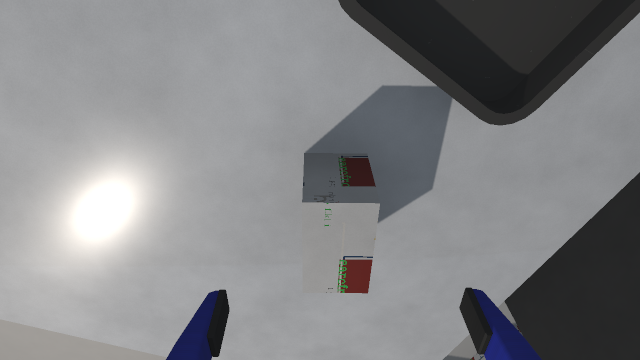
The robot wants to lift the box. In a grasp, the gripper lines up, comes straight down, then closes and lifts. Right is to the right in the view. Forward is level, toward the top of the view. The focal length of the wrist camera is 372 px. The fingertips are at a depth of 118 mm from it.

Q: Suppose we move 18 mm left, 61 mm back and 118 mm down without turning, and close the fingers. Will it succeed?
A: No.
